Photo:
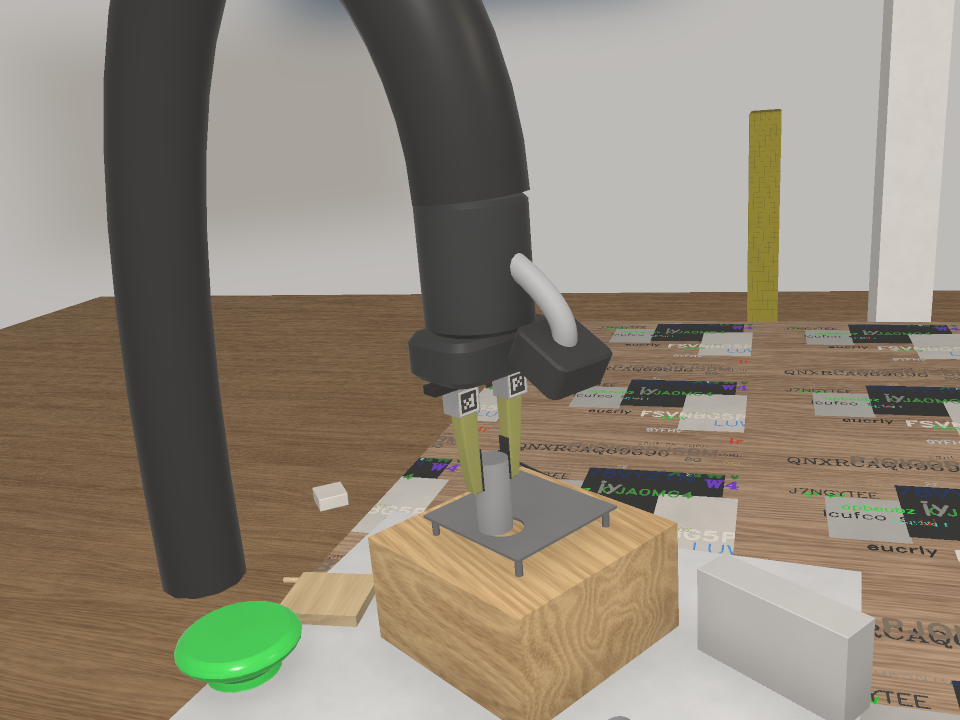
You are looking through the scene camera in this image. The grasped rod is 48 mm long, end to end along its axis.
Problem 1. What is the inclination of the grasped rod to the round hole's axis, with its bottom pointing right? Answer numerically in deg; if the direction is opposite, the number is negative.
0
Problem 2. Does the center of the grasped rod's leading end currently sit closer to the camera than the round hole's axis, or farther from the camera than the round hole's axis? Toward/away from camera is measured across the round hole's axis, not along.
Closer
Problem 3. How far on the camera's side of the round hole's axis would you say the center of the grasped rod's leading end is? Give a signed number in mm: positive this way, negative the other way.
3
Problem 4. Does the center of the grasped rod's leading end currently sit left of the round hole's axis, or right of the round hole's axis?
Left
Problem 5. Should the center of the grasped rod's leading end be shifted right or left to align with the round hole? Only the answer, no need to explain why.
Right
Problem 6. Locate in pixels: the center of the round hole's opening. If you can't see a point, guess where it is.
[502, 526]
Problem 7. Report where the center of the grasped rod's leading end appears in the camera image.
[495, 527]
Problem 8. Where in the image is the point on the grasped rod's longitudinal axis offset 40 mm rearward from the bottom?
[491, 470]
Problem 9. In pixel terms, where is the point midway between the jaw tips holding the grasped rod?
[493, 483]
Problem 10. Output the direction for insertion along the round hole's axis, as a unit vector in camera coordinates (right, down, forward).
[0.08, 0.95, 0.29]
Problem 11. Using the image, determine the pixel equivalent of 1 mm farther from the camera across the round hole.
0.7
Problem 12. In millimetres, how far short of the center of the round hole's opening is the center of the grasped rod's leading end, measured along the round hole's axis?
2 mm
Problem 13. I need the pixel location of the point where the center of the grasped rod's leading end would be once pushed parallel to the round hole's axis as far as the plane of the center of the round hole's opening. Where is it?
[496, 529]
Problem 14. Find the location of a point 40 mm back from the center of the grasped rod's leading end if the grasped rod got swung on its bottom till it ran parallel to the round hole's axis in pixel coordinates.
[491, 470]
